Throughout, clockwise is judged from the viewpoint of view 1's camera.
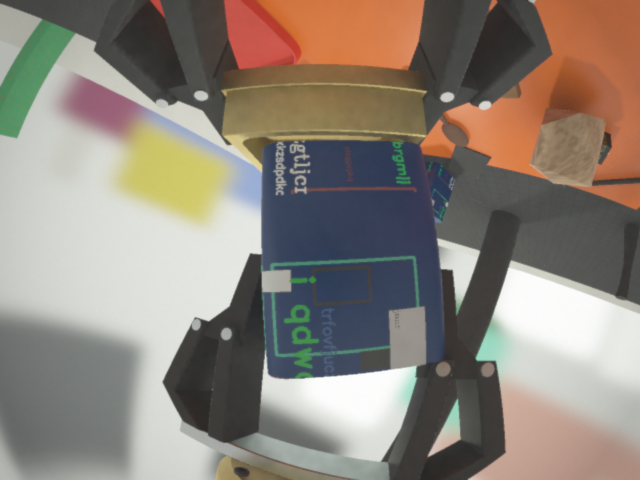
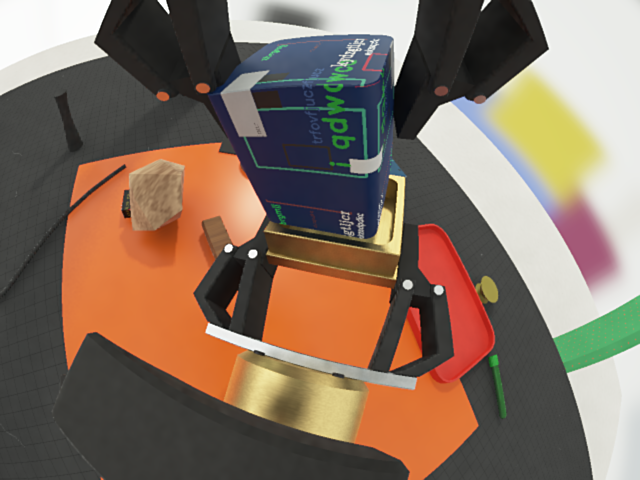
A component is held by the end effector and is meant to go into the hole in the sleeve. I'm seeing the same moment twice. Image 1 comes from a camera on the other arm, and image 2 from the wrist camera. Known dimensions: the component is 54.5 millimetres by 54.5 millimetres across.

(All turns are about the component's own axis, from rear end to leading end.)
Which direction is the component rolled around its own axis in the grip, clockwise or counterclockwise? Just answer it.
clockwise
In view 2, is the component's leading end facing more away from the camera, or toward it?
away
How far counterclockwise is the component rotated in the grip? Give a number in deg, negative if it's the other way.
-18
